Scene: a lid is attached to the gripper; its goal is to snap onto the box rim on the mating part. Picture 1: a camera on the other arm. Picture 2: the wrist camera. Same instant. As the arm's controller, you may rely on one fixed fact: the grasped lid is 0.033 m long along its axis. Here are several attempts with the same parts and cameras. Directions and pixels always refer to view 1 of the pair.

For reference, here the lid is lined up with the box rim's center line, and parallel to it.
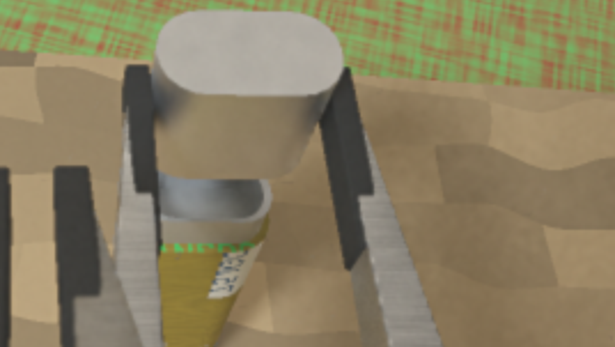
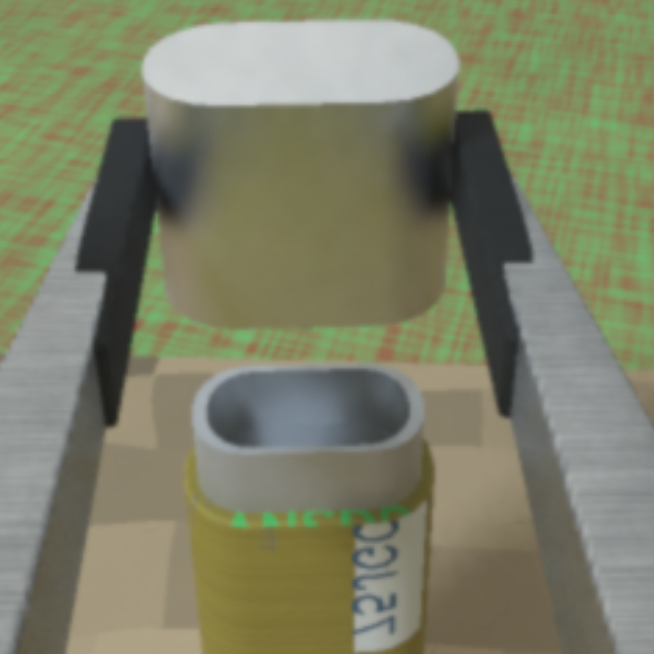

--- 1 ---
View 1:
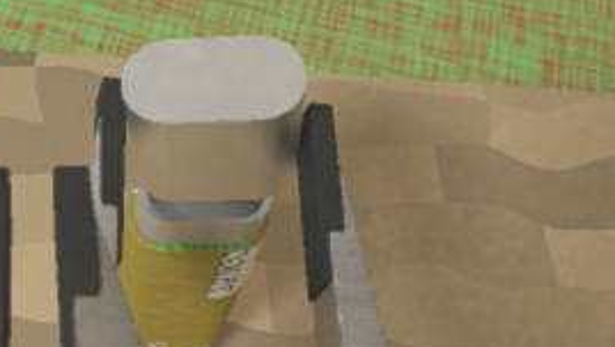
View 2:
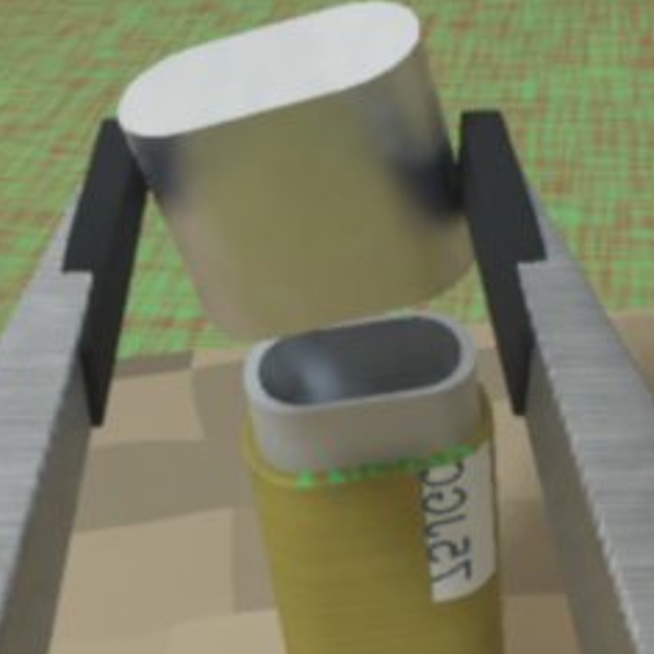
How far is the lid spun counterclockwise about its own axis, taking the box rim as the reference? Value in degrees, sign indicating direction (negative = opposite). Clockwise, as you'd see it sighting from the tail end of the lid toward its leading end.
-4
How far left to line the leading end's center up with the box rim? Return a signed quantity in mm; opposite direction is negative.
-0.2
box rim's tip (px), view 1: [205, 191]
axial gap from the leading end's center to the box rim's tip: 18.2 mm

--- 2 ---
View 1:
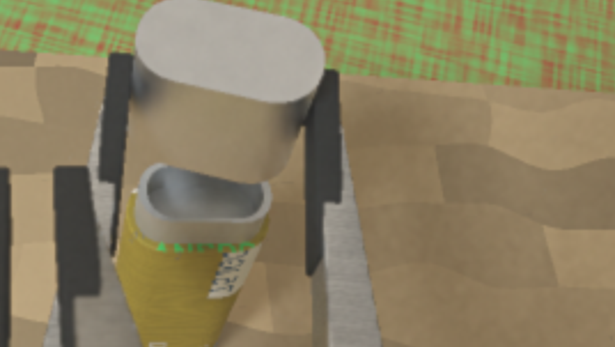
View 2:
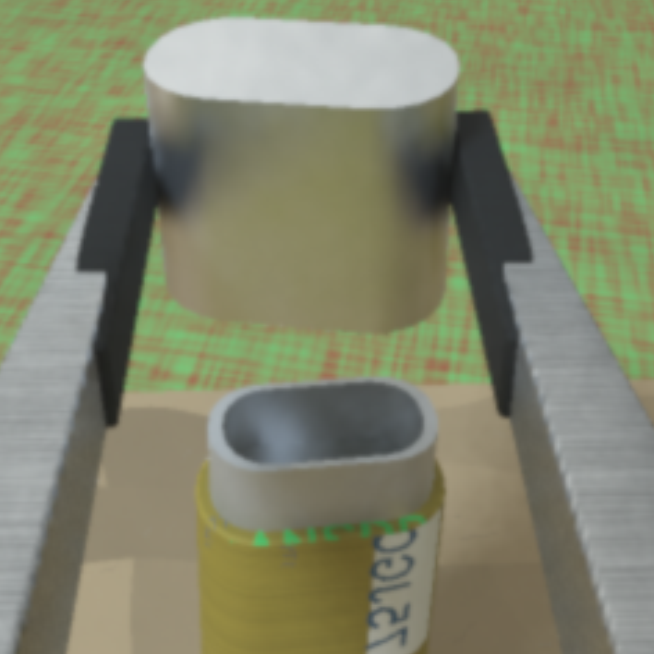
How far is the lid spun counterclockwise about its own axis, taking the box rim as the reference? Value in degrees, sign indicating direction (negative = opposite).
-17
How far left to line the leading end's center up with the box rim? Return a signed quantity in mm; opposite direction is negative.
-3.1
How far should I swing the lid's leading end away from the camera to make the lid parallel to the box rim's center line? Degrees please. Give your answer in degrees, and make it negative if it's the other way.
-2
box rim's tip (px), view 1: [205, 191]
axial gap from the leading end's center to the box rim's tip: 26.3 mm
